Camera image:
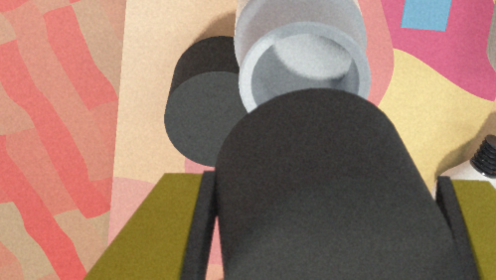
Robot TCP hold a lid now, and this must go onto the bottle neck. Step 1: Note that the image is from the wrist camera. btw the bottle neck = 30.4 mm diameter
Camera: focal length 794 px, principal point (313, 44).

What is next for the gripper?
Swing the lid's rear end 7 deg left, pivoting on its leading end. Shift the lid 0.9 mm right and 0.8 mm towards the camera. Then guide it straight on.
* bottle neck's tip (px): (305, 83)
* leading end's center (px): (310, 173)
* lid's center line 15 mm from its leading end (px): (325, 221)
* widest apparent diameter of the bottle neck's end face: 127 px
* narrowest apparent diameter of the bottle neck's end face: 113 px
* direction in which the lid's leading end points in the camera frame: [-0.17, -0.40, 0.90]
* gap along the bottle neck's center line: 35.7 mm
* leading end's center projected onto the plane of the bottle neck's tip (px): (301, 87)
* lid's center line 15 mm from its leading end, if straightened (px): (315, 221)
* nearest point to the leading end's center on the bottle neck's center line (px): (315, 169)
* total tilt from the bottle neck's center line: 7 deg
